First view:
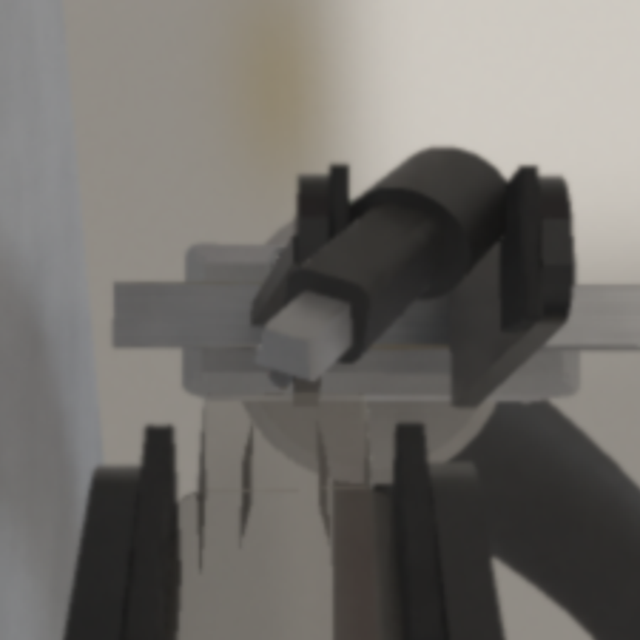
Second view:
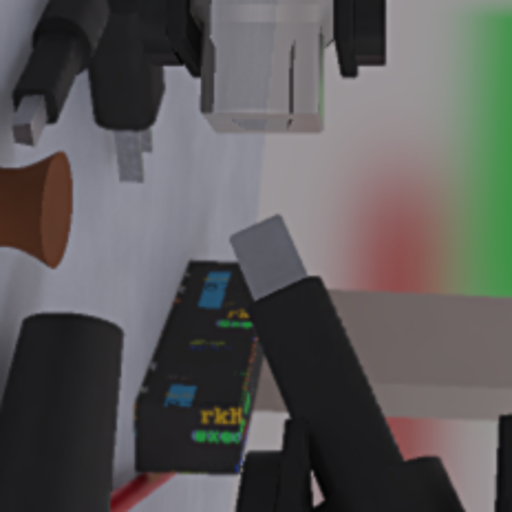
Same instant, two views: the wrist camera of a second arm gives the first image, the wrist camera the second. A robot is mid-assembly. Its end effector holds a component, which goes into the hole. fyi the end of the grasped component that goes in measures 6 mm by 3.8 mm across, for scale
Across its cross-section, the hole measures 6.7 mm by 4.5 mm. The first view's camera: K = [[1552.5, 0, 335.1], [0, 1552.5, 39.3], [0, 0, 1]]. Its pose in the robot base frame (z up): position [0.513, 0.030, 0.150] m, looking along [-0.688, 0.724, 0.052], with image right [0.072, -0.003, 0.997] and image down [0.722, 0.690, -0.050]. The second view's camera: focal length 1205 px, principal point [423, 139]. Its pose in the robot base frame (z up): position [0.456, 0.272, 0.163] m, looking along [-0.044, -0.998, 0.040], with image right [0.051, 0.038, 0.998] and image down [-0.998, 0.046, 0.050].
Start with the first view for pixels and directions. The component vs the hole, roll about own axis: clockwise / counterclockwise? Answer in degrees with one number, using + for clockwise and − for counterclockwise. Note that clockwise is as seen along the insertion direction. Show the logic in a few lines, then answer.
Across its leading end, its midline runs from [257, 345] to [311, 362]
Matched to the hole, that would run from [257, 346] to [312, 360]
So it's rolled about 3° counterclockwise
So: -3

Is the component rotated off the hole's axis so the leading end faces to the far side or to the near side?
near side

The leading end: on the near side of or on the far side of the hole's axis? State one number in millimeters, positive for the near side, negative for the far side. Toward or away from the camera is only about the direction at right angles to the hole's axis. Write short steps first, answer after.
The first view: leading end at [284, 353], hole at [285, 438]
The second view: leading end at [257, 231], hole at [263, 124]
Let g be the gap along the axis, d the offset away from the first view's camera, and s the offset to the right in the first view
s ≈ -0.1 mm
In the first view it looks 7.0 mm out along the axis: 0.71 g - 0.7 d = 7.0
In the second view it looks 11.3 mm out along the axis: 0.97 g - 0.23 d - 0.03 s = 11.3
Solving: g = 12.2 mm, d = 2.4 mm
So: -2.4

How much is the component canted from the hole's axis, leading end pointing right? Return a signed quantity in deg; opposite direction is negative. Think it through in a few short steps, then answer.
Leading end at [284, 353]
30 mm back along its center line: [403, 244]
If it were straight, that would be at [284, 151]
The difference has a component of 118.8 px right
At about 9.69 px/mm, that's 118.8 / 9.69 = 12.3 mm
Its rear end leans asin(12.3 / 30) = 24° that way, so its leading end points left
So: -24
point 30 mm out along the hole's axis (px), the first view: [285, 205]
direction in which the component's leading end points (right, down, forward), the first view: [-0.38, 0.19, -0.90]
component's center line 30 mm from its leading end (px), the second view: [370, 491]
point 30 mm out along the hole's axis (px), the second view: [256, 404]
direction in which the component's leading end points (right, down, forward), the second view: [-0.42, -0.78, 0.47]
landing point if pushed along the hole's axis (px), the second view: [260, 119]
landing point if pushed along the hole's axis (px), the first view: [284, 459]
